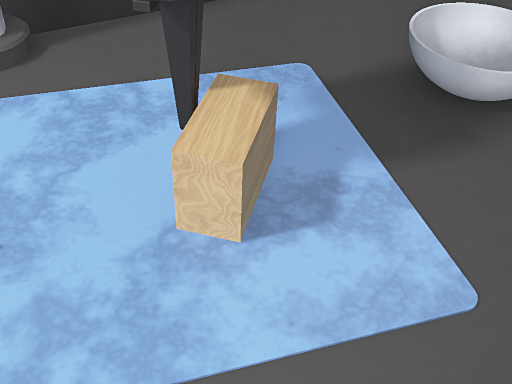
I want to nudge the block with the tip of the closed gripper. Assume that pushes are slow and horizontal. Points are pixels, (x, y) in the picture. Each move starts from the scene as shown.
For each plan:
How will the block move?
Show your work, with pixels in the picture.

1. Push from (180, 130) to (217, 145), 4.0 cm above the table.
Center of mass: (228, 154)
Looking along the push, its line passes 0.2 cm right of the center of mass.
That leaves almost no lever to turn it.
Answer: It slides along with almost no turn.

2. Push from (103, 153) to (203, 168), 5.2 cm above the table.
Center of mass: (228, 154)
Looking along the push, its line passes 4.0 cm right of the center of mass.
Pushing on the right turns it counterclockwise.
Answer: It slides, and turns counterclockwise by about 20° (seen from above).
